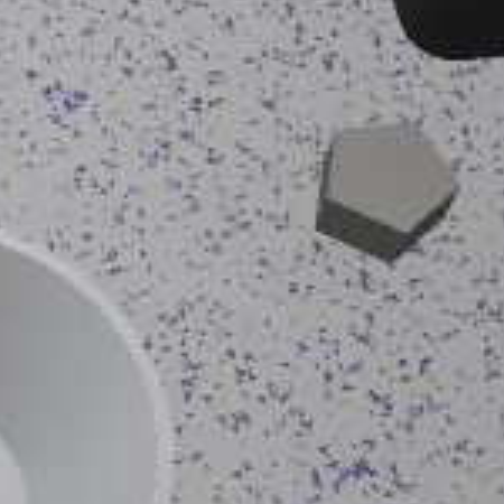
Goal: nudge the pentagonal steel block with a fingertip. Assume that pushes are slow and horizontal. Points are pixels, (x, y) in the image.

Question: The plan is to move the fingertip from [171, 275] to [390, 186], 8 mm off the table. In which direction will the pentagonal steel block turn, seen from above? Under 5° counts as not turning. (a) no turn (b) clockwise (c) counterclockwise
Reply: a
